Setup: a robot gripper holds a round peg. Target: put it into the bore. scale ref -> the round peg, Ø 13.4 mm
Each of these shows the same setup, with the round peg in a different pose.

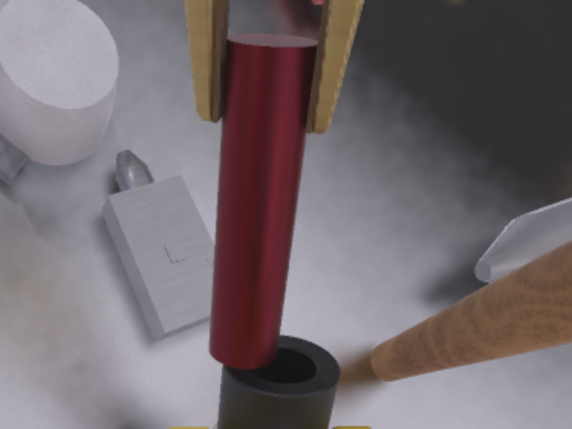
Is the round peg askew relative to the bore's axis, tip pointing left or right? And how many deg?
right, 1 deg
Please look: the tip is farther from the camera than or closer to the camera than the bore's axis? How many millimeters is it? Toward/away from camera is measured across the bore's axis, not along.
closer, 2.0 mm
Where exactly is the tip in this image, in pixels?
(242,350)

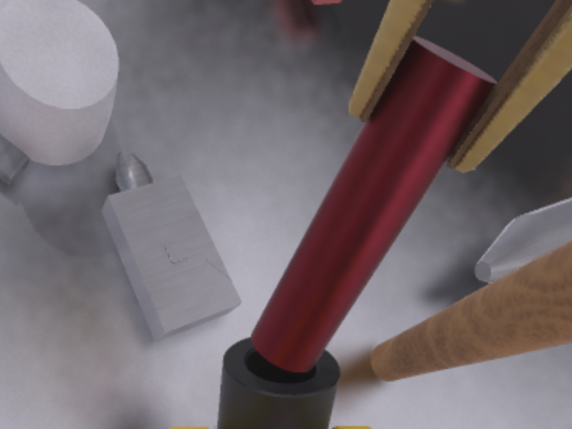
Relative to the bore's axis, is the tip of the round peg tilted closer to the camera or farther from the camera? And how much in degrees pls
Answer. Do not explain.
farther, 1 deg
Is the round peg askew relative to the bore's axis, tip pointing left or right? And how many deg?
left, 19 deg
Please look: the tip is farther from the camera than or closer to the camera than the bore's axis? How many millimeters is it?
closer, 4.1 mm
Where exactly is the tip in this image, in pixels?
(283,348)

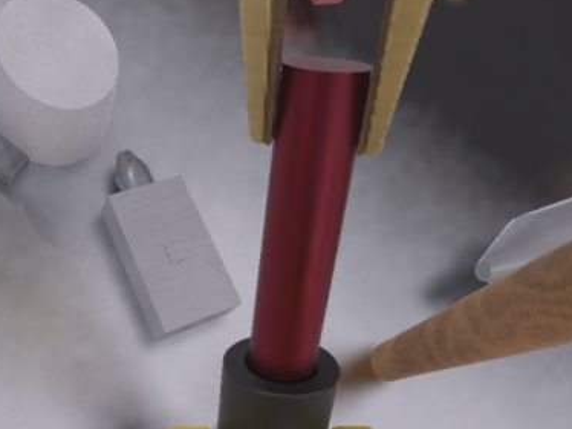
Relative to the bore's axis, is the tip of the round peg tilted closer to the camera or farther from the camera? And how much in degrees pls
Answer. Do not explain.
0 deg
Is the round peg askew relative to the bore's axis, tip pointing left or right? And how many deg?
0 deg
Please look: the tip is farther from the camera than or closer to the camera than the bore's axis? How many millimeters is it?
0.0 mm
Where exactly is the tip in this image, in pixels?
(281,361)

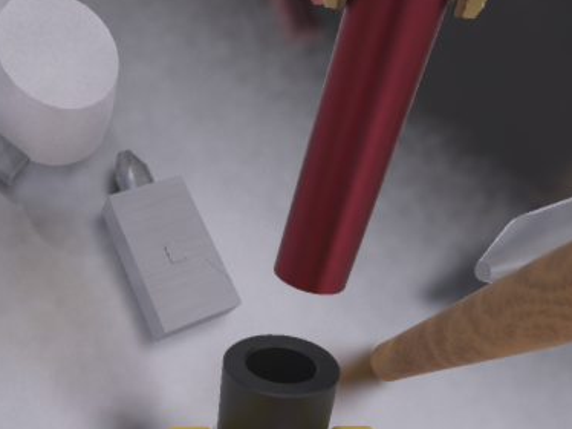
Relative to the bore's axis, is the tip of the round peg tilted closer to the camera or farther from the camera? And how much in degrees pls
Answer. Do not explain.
farther, 1 deg
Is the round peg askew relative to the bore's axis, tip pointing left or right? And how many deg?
left, 8 deg
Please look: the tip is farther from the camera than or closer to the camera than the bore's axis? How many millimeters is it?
closer, 0.1 mm
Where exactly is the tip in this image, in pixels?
(309,276)

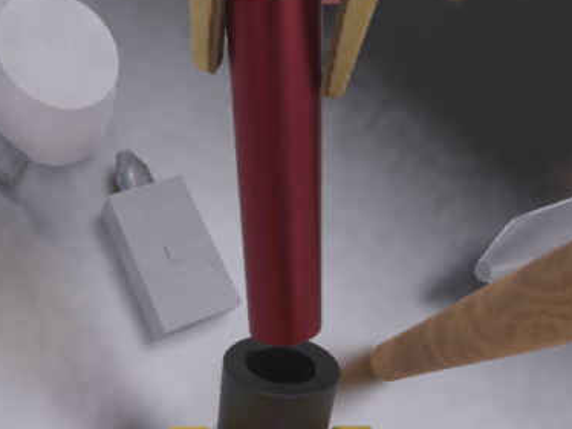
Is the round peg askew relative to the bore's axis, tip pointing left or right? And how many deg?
right, 10 deg
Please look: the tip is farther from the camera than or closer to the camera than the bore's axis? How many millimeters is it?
closer, 3.5 mm
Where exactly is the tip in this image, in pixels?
(285,327)
